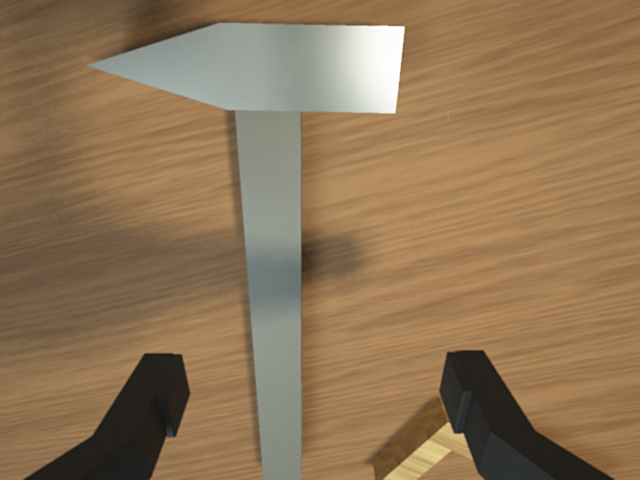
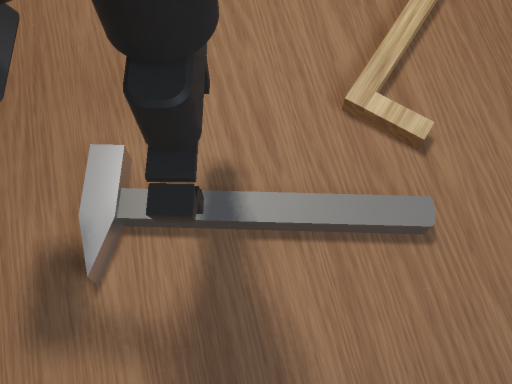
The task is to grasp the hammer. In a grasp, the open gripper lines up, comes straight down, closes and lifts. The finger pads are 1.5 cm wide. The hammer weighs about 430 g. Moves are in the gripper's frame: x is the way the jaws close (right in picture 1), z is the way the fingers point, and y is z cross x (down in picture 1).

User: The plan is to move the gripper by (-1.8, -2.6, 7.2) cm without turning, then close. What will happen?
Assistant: It's held firmly, and lifts cleanly.

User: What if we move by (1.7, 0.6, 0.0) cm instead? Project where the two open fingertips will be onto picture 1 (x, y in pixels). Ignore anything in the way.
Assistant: (252, 389) and (499, 386)

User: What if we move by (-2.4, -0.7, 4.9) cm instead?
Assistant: (155, 259) and (342, 258)

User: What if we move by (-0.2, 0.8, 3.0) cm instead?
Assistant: (207, 324) and (408, 322)
